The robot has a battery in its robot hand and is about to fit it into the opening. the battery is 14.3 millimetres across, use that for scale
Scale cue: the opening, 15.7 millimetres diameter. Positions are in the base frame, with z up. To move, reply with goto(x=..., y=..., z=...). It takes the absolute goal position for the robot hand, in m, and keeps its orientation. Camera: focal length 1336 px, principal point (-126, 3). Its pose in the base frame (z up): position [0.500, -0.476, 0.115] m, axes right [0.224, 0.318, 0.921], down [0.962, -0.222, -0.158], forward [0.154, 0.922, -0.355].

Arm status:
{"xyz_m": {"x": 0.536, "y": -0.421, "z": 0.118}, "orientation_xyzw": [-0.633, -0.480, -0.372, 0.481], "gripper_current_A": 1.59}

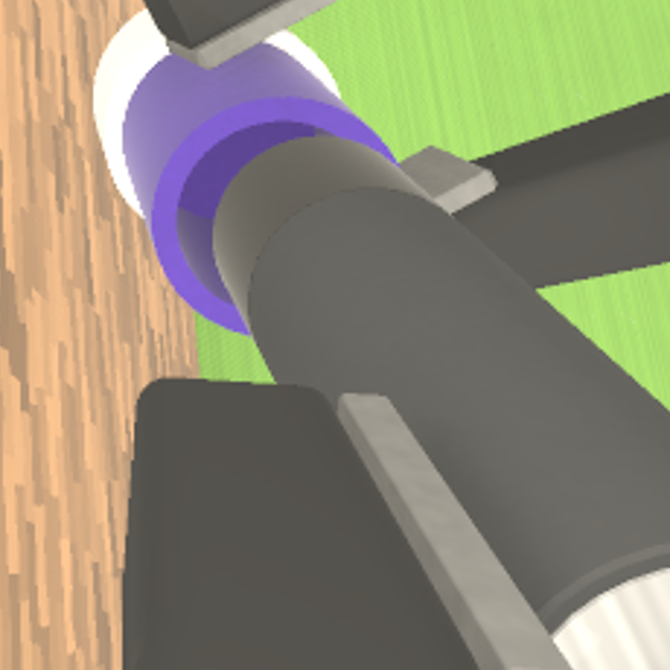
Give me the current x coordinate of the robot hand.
0.536
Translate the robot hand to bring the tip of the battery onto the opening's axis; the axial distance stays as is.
goto(x=0.538, y=-0.421, z=0.117)
